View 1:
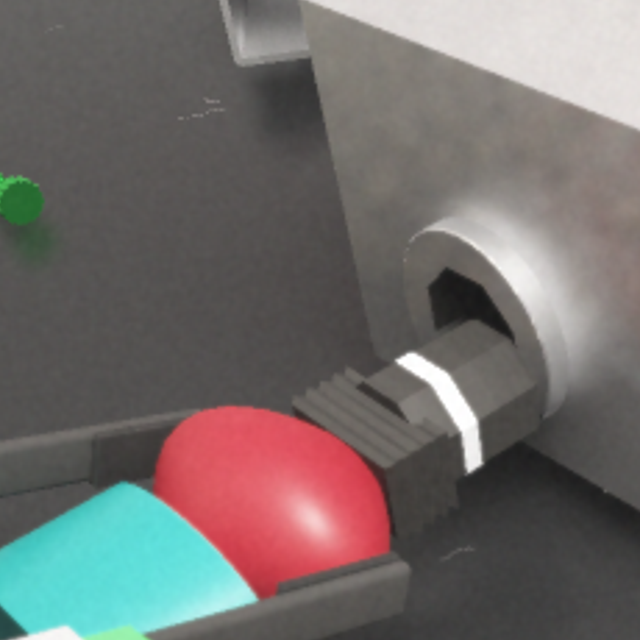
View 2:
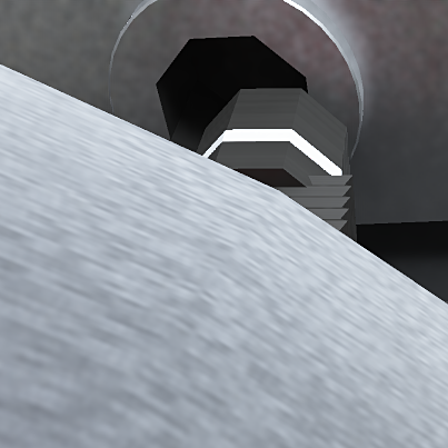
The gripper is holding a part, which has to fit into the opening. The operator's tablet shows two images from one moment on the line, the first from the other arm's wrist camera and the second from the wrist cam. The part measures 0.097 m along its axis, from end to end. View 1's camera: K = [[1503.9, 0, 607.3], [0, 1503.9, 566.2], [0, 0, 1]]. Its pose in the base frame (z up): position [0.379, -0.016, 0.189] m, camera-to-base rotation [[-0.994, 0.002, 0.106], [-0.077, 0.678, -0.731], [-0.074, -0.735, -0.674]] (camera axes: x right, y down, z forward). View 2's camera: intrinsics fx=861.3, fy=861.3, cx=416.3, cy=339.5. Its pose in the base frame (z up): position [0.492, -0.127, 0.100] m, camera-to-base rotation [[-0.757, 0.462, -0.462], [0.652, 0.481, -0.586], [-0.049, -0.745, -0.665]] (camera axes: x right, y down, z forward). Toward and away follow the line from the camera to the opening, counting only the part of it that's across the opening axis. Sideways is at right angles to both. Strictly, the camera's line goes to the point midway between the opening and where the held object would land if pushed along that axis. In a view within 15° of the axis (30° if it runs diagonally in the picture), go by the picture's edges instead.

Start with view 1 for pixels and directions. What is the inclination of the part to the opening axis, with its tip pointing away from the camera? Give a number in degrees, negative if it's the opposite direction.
0

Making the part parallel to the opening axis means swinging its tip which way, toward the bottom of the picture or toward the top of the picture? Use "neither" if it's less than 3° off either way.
neither

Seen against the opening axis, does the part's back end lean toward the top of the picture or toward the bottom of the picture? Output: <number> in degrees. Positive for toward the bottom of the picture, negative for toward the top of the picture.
0

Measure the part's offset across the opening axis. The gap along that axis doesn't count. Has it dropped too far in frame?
Yes

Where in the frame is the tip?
(498, 378)

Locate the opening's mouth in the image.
(473, 332)

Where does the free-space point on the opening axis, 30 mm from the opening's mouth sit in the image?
(344, 408)

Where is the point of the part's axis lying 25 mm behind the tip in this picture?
(393, 441)

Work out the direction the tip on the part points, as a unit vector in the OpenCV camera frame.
[0.71, -0.51, 0.49]

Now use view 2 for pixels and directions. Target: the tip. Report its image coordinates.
(280, 150)

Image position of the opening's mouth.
(236, 109)

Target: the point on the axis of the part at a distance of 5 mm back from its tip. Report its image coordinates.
(276, 165)

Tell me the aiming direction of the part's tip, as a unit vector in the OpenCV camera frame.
[0.00, -0.66, 0.75]

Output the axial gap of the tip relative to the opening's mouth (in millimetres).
0.3

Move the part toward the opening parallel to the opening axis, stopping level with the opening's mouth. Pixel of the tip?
(280, 149)

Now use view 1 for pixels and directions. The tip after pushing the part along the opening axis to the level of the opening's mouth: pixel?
(499, 377)

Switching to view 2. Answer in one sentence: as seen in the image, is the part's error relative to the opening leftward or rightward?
Its error is rightward.

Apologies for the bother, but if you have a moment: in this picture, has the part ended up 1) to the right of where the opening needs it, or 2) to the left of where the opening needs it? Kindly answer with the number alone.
1
